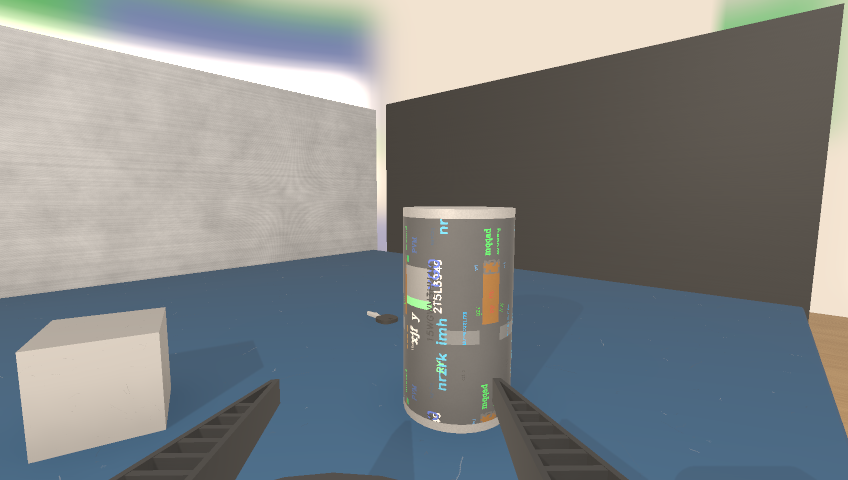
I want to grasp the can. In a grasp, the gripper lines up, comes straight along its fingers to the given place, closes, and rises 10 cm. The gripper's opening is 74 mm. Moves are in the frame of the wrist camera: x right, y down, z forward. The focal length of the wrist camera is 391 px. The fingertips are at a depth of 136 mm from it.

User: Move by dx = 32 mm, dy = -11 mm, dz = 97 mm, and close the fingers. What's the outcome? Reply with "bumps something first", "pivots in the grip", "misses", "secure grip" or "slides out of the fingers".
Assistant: secure grip

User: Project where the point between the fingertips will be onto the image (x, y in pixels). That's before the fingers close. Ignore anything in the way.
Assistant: [456, 310]

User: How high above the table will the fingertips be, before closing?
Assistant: 61 mm
